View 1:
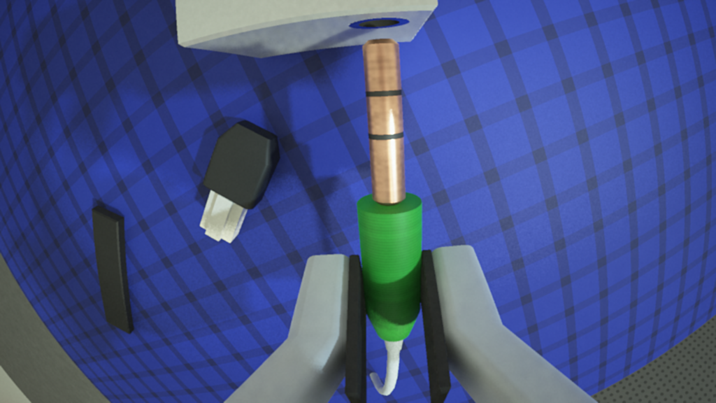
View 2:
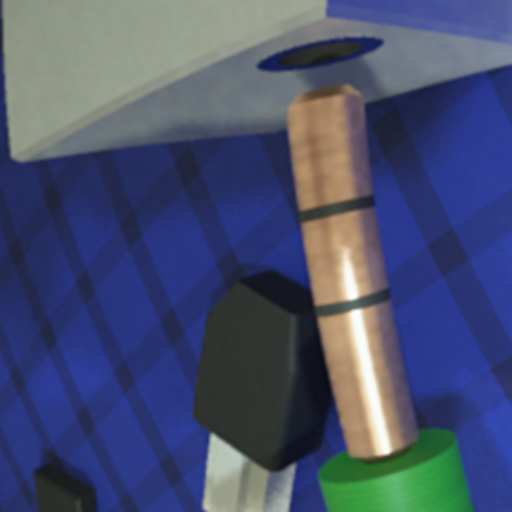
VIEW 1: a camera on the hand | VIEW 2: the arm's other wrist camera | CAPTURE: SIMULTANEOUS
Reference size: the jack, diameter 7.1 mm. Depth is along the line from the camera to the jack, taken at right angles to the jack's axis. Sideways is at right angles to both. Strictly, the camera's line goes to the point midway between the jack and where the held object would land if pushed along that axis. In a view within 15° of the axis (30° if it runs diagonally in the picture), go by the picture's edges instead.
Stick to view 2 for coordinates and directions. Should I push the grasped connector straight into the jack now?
Yes. It's lined up and straight, so guide it straight in.
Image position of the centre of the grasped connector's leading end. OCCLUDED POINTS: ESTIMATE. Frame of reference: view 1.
(380, 40)
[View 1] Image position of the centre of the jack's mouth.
(379, 23)
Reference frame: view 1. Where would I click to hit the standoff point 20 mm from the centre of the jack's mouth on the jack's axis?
(387, 133)
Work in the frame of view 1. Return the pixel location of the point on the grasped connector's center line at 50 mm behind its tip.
(392, 287)
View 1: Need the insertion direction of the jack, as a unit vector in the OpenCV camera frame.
[-0.08, -0.94, -0.34]
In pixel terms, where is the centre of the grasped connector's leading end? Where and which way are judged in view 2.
(323, 91)
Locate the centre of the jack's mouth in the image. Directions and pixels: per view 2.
(320, 53)
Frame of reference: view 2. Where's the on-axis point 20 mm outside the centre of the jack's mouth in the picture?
(353, 300)
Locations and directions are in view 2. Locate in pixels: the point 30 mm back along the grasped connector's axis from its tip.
(386, 454)
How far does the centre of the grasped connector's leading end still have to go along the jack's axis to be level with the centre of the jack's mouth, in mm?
3.1 mm
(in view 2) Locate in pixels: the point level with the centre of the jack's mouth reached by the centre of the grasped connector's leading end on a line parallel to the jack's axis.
(319, 54)
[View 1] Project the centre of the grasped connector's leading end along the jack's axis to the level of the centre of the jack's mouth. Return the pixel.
(378, 23)
